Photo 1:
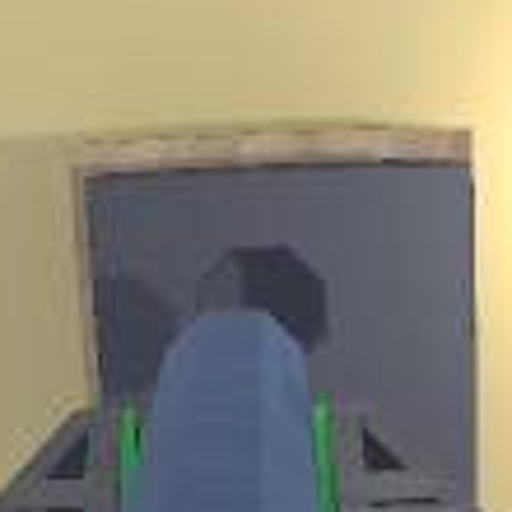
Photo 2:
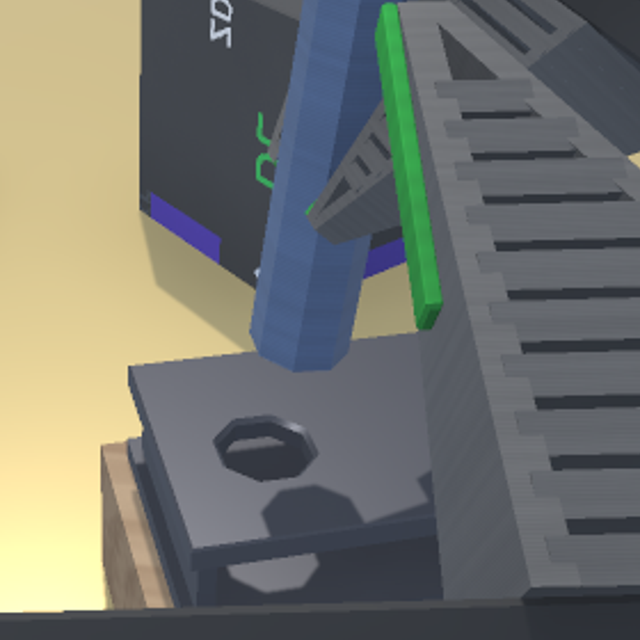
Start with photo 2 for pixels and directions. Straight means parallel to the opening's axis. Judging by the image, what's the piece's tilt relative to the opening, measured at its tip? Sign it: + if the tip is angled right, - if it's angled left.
-6°
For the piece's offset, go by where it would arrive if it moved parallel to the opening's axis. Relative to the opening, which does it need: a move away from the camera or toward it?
away
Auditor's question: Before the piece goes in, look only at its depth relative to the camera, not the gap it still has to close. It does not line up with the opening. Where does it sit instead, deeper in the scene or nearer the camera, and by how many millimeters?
Nearer the camera, 2.4 mm
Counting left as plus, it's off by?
-4.1 mm
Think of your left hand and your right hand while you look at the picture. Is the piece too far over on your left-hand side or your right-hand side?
It's too far over on the right-hand side.
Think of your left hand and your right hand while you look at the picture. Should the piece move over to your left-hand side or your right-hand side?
It should move over to the left-hand side.
